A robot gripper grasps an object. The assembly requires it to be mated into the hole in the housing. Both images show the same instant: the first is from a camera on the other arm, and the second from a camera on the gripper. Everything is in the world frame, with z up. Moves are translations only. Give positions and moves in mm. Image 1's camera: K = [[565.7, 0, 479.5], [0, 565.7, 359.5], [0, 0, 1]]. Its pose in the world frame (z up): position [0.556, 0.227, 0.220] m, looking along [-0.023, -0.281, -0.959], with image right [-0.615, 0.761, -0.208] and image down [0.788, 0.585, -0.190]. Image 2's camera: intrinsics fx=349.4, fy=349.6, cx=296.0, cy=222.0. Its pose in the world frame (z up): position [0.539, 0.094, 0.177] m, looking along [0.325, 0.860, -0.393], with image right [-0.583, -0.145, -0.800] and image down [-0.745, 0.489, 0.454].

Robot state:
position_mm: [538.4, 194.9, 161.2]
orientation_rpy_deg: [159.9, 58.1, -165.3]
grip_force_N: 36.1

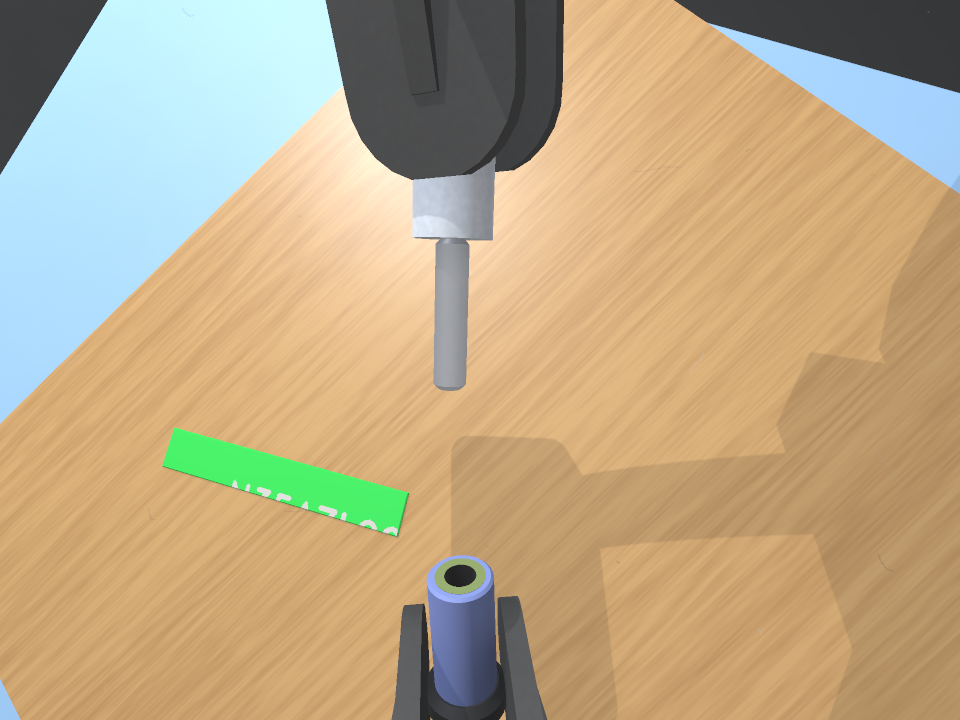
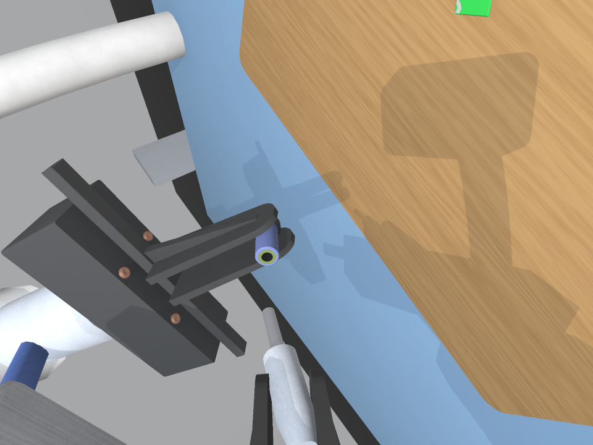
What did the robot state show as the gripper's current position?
[538.4, 194.9, 161.2]

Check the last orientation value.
[159.9, 58.1, -165.3]
